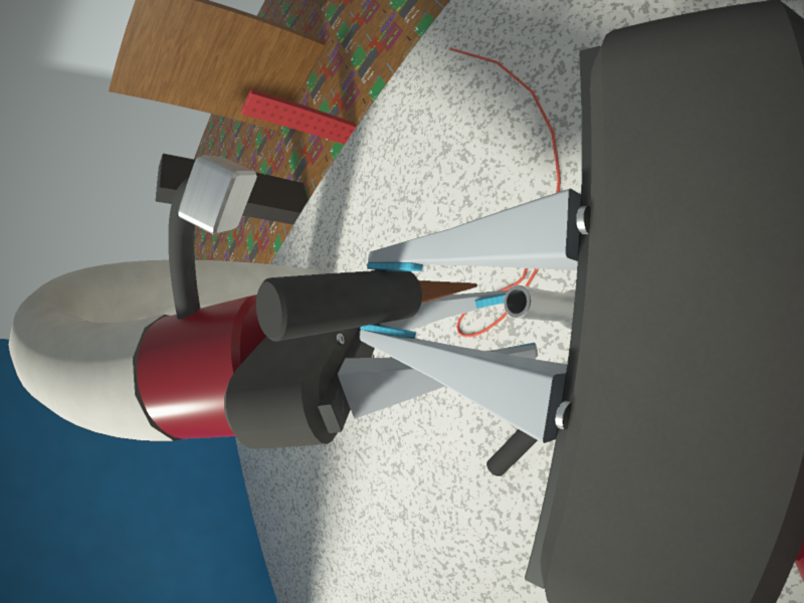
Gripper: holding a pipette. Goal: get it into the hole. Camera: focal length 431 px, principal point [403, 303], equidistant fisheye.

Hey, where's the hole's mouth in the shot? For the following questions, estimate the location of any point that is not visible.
[516, 301]
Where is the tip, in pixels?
[475, 285]
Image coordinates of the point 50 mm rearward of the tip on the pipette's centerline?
[386, 295]
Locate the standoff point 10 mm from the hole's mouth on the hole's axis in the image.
[503, 299]
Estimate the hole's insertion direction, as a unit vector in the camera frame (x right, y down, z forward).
[0.76, 0.07, 0.64]
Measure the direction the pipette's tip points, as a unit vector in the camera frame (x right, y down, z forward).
[0.71, -0.10, 0.70]
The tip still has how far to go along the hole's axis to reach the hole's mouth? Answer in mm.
26.3 mm
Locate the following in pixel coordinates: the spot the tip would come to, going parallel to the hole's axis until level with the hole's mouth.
[512, 291]
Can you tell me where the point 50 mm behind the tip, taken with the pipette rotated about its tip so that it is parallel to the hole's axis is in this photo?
[378, 270]
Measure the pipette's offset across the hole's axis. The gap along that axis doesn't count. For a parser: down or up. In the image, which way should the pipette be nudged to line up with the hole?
down
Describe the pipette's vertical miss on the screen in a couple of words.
Too far up
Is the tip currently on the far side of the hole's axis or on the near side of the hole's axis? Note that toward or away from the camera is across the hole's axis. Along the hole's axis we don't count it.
far side
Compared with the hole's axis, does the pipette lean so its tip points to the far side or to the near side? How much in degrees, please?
far side, 5.9 degrees
